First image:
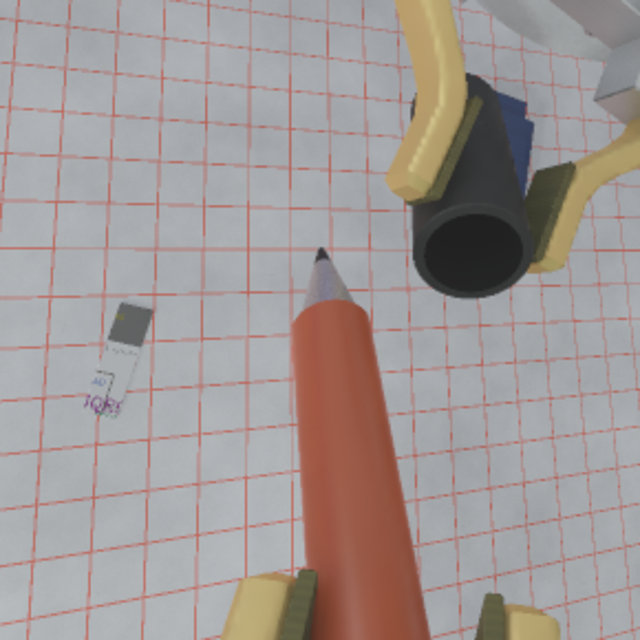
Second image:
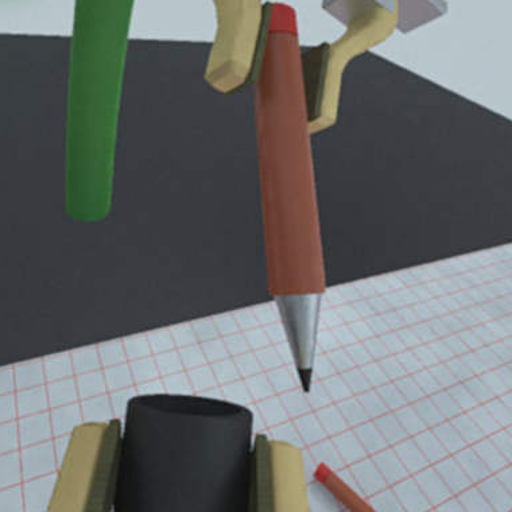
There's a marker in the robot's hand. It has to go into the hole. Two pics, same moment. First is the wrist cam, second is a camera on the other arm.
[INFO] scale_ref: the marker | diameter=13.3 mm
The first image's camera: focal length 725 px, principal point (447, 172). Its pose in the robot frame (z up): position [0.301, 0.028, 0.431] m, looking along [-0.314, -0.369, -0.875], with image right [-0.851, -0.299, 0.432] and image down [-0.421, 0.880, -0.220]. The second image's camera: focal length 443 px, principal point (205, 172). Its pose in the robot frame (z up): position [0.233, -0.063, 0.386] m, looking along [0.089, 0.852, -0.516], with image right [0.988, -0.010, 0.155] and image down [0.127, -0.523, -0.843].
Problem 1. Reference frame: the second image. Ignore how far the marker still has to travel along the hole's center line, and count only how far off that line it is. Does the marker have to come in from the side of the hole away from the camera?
Yes
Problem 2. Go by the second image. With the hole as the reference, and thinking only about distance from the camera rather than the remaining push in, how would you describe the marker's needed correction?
Closer to the camera
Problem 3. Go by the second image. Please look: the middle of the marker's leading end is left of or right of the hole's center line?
right
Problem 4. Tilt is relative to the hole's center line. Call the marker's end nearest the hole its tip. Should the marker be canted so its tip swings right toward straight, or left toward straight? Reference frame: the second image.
Left
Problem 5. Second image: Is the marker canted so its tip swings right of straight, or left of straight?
Right
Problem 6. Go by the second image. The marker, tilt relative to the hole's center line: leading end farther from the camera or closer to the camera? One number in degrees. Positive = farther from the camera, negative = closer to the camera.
7
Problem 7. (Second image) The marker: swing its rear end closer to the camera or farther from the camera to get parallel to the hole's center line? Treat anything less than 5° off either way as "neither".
farther
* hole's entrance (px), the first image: (473, 254)
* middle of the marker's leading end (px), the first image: (321, 249)
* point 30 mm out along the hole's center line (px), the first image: (488, 367)
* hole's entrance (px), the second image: (190, 404)
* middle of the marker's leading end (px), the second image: (306, 391)
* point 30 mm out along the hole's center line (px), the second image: (204, 251)
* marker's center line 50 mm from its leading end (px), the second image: (286, 179)
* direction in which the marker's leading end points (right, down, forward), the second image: [0.05, 0.97, -0.23]
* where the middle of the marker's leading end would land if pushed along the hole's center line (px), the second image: (306, 404)
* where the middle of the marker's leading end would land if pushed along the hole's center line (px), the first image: (322, 241)
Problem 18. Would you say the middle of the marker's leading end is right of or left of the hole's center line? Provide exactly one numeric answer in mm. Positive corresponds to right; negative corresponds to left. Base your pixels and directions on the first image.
-30.0
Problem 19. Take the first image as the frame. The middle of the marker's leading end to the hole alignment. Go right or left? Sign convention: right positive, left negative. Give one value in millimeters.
30.0
